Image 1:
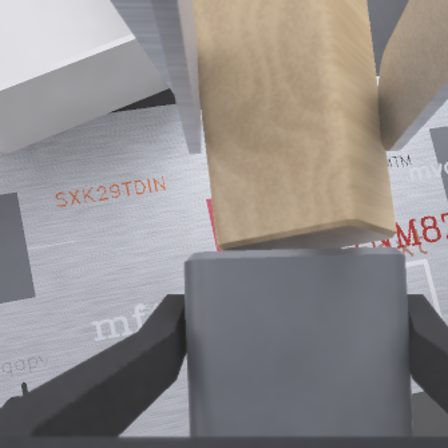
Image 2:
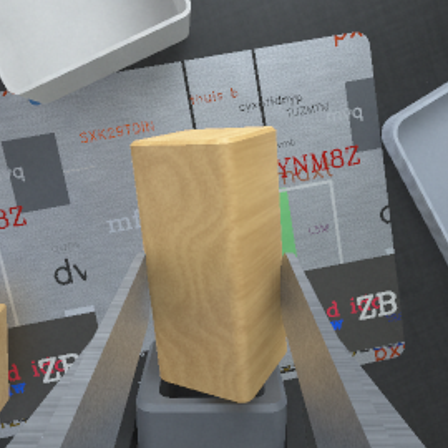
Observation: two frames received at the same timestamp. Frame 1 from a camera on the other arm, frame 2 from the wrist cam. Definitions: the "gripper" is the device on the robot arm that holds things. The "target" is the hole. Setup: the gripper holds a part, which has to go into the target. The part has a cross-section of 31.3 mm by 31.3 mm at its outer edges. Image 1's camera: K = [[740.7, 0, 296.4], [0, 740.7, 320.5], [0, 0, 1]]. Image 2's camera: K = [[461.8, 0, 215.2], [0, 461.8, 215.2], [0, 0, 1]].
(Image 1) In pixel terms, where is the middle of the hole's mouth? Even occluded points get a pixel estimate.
[290, 260]
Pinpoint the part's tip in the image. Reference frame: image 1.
[310, 243]
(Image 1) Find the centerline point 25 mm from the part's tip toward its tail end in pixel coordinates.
[296, 130]
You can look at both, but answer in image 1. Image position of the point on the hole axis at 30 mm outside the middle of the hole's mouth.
[285, 126]
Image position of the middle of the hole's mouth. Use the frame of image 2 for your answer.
[212, 366]
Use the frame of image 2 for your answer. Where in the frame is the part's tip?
[225, 365]
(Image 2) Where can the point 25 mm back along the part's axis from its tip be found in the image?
[219, 292]
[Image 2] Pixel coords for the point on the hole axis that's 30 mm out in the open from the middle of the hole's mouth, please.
[212, 280]
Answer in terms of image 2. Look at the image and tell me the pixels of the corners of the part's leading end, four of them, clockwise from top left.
[160, 380], [209, 334], [286, 351], [246, 405]
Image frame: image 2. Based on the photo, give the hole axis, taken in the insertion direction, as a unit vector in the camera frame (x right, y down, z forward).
[0.00, 0.96, 0.27]
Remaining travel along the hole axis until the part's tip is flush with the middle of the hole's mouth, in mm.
3.0 mm
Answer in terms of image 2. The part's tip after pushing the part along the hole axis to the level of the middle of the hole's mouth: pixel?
[225, 373]
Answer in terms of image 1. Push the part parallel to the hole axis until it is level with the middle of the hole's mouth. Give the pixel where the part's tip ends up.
[311, 257]
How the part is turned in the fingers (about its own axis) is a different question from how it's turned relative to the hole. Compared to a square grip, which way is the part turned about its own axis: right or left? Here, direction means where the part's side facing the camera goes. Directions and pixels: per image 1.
left
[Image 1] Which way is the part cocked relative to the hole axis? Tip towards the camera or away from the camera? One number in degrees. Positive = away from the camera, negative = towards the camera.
0
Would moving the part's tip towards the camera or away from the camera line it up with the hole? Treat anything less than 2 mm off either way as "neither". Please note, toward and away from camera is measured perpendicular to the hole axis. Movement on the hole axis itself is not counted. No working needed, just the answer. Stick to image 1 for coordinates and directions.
away
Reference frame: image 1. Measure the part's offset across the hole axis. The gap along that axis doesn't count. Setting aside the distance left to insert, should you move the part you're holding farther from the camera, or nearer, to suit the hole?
Farther
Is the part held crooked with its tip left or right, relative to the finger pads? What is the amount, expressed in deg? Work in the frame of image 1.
5° right
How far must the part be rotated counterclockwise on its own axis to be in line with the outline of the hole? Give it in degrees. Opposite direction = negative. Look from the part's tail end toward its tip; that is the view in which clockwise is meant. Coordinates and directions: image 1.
30
